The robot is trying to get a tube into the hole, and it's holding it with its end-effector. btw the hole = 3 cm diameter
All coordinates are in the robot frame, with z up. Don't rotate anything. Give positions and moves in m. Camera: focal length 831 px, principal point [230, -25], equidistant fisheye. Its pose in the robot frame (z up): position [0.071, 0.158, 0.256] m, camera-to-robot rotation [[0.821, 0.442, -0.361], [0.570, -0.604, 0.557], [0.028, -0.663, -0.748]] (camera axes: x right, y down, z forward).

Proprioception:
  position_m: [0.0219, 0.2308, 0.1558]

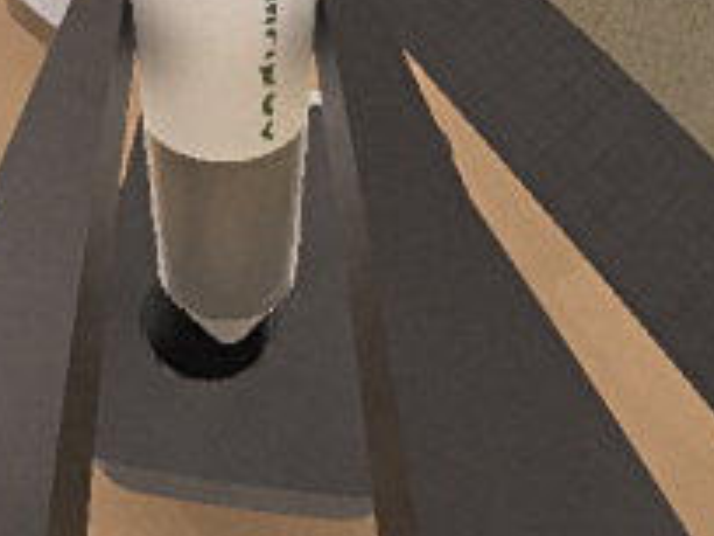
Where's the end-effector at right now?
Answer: [0.0219, 0.2308, 0.1558]
